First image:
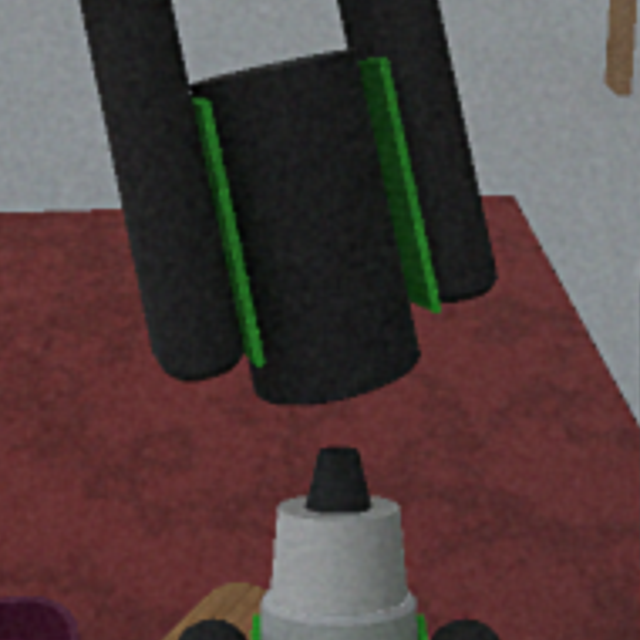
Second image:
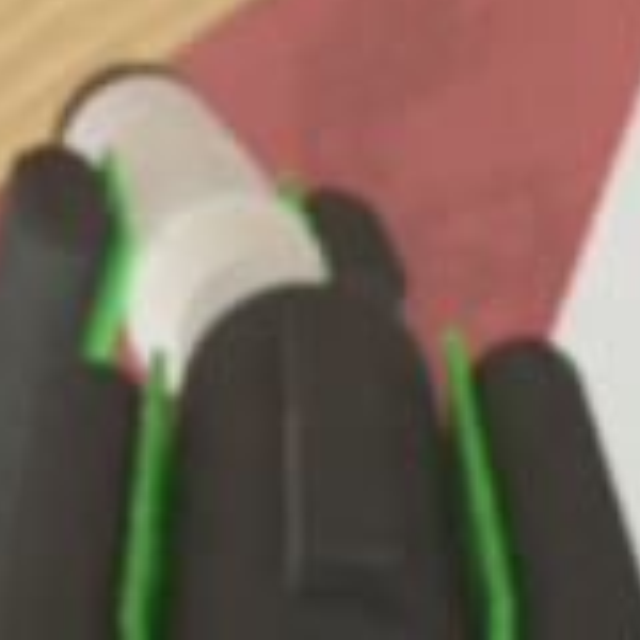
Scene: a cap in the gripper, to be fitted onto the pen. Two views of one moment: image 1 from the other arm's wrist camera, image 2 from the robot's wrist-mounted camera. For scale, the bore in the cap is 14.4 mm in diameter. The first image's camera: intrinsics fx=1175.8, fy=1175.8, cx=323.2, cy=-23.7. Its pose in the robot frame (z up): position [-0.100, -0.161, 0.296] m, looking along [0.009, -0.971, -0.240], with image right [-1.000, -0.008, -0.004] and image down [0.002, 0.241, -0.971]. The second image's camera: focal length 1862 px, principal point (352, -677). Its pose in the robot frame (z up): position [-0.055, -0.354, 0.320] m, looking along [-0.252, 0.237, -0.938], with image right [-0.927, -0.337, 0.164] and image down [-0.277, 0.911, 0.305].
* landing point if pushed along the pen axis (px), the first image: (338, 449)
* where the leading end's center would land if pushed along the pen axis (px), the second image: (276, 365)
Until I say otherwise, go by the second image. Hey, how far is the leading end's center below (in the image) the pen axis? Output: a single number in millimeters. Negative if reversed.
-0.3
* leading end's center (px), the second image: (305, 410)
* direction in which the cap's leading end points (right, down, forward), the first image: [0.21, 0.98, -0.02]
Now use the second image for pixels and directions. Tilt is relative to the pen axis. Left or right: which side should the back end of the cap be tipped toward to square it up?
Right
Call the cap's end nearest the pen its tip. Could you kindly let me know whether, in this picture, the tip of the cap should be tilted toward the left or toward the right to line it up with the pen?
The tip should be tilted toward the left.
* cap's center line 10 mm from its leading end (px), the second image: (310, 511)
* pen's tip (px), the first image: (338, 449)
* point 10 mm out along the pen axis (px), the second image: (318, 436)
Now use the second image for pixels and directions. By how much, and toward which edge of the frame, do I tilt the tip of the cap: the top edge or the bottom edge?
8° toward the bottom edge
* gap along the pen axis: 7.0 mm
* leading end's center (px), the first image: (337, 373)
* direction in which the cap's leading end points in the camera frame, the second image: [-0.05, 0.00, 1.00]
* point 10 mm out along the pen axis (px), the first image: (338, 341)
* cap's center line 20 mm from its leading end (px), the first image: (295, 172)
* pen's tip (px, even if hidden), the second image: (276, 371)
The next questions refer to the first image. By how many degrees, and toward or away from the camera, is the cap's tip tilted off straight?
11 degrees, away from the camera.
